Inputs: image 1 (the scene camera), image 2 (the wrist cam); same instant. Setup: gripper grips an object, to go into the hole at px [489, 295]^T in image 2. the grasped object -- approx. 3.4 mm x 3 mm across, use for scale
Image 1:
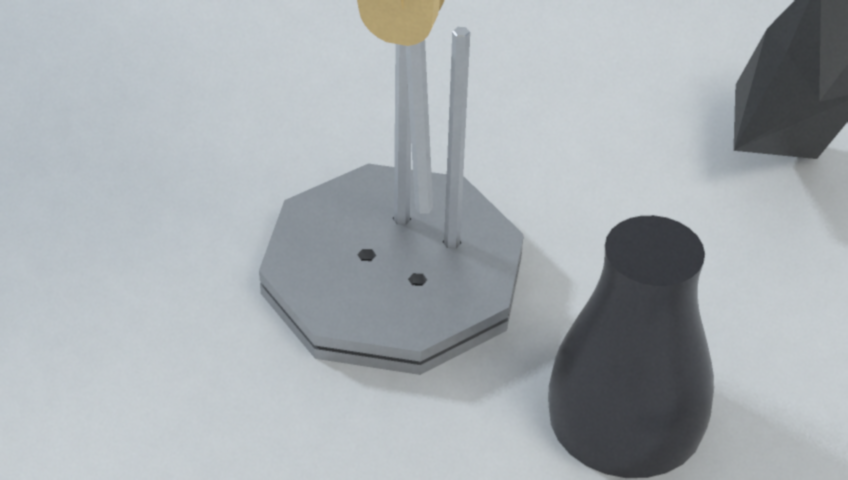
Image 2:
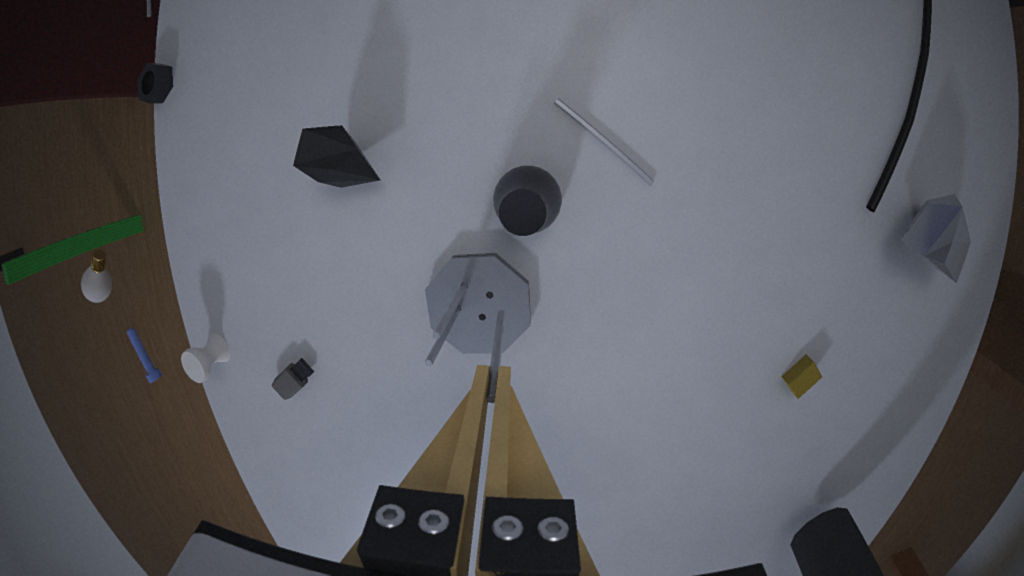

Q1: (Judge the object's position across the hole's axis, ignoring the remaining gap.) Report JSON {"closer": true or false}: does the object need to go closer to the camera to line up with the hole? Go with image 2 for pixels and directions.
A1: {"closer": false}
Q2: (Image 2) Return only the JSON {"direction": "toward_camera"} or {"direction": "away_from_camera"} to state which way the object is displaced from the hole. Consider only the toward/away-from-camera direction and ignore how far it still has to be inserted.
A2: {"direction": "toward_camera"}
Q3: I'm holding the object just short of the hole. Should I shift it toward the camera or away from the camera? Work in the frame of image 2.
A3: I should shift it away from the camera.
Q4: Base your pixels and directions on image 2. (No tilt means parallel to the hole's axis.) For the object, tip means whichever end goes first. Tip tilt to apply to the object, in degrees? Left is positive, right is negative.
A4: -4°
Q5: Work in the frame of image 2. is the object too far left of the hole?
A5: no
